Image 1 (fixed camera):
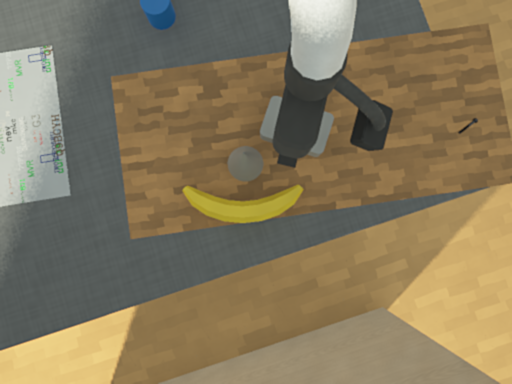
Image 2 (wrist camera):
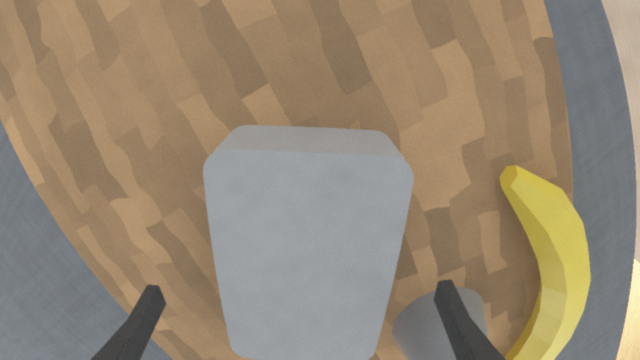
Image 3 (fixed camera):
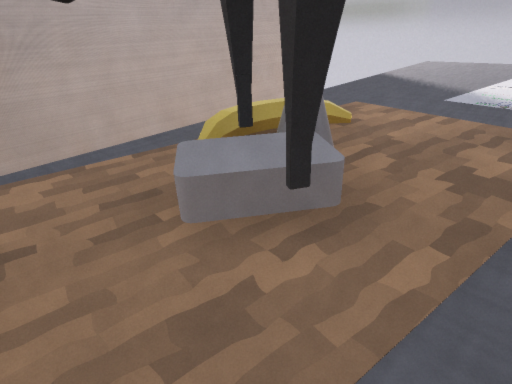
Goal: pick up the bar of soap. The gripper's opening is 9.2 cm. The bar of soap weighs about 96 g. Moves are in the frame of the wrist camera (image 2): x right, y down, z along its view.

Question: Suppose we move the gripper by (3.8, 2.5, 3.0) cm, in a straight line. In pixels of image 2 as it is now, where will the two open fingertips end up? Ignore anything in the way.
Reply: (281, 331) and (484, 313)

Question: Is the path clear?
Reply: No.

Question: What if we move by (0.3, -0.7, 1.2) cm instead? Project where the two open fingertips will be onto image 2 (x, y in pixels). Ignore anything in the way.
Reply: (182, 266) and (433, 260)

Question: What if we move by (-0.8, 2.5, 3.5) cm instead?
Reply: (187, 317) and (388, 317)

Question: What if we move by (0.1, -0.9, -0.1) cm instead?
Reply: (162, 271) and (440, 266)

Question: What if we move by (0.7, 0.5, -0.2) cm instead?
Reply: (180, 311) and (453, 303)
